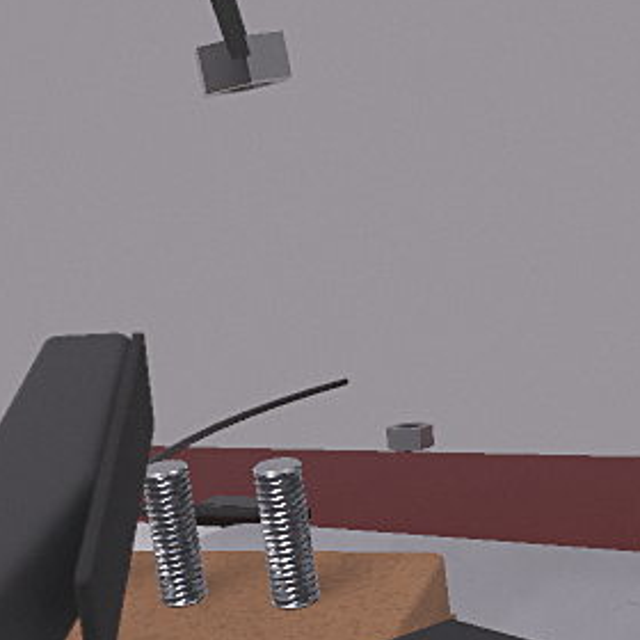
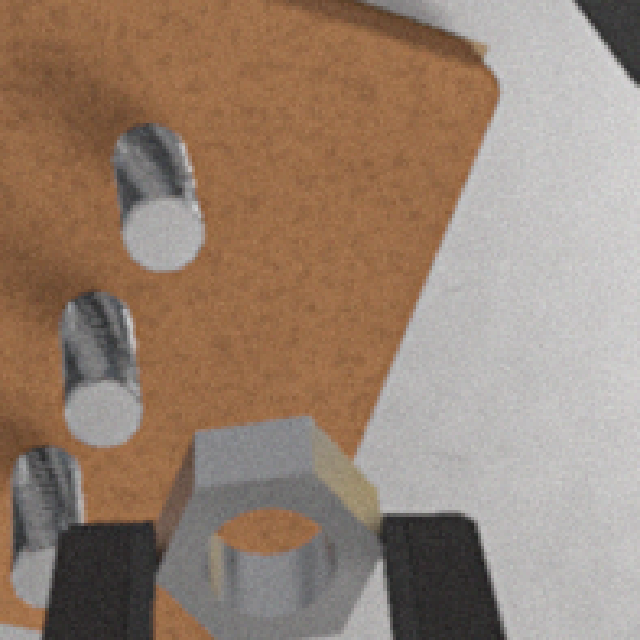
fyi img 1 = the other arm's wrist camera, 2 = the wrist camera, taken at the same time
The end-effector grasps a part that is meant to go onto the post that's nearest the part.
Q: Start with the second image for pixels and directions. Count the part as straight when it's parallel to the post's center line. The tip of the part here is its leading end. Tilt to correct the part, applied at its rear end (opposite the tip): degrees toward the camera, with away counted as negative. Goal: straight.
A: 3°

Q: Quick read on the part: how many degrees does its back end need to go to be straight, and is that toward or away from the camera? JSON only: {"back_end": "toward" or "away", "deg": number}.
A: {"back_end": "toward", "deg": 3}

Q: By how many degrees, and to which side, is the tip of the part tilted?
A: 6° to the right

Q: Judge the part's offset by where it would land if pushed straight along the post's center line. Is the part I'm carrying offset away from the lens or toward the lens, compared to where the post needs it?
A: It's offset toward the lens.

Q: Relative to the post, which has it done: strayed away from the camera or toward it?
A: toward

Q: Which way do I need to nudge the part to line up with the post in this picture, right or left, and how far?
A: Left, 5 mm
